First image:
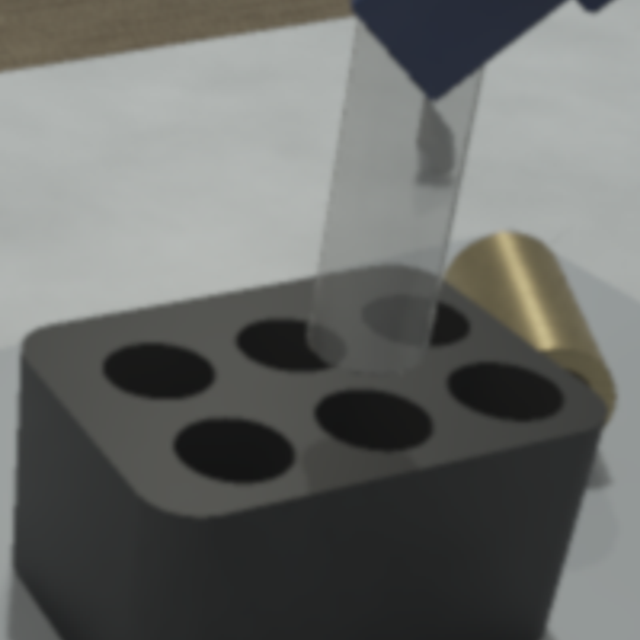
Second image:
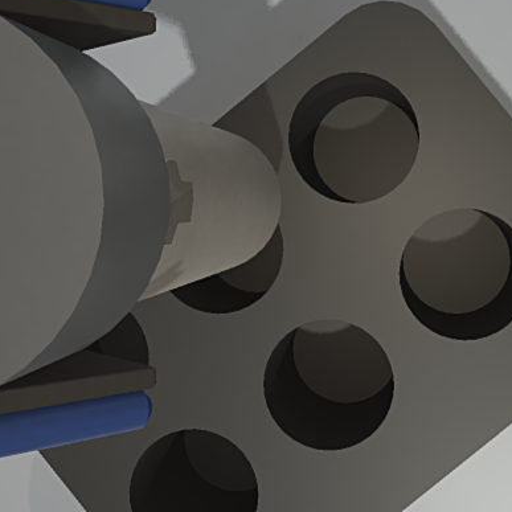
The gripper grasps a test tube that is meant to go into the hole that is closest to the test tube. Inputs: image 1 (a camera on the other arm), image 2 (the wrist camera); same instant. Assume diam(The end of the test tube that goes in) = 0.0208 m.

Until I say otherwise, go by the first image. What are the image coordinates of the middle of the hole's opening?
[373, 419]

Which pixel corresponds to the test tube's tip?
[365, 348]

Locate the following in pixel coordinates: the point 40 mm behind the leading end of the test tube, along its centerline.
[404, 135]

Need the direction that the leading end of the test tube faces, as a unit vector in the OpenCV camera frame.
[-0.02, 0.82, 0.57]

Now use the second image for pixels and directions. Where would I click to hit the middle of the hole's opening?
[218, 248]

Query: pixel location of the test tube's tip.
[213, 200]

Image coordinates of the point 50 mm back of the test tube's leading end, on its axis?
[86, 200]

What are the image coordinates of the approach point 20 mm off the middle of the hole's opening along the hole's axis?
[187, 255]

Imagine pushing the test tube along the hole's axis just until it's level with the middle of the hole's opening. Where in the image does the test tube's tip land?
[239, 200]

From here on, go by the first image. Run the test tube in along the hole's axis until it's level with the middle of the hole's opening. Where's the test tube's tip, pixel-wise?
[349, 438]

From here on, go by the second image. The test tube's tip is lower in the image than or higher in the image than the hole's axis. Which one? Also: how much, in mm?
higher, 8.2 mm
